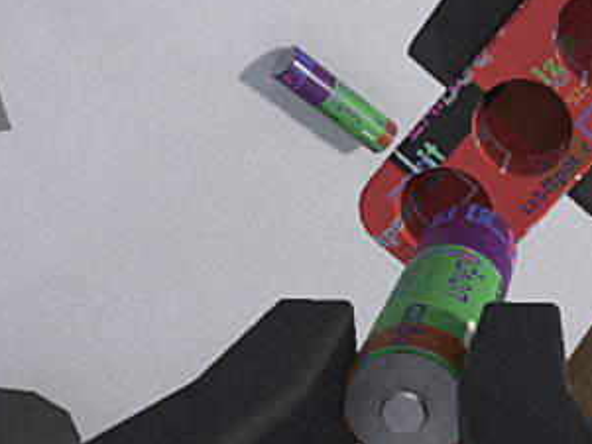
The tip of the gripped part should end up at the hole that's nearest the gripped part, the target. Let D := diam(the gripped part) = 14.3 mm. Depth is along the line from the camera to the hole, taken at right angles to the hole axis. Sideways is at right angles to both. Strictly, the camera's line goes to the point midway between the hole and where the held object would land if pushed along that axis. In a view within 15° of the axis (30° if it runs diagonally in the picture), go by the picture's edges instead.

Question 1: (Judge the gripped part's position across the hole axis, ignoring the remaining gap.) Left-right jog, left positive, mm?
6 mm
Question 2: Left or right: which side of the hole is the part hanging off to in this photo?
right
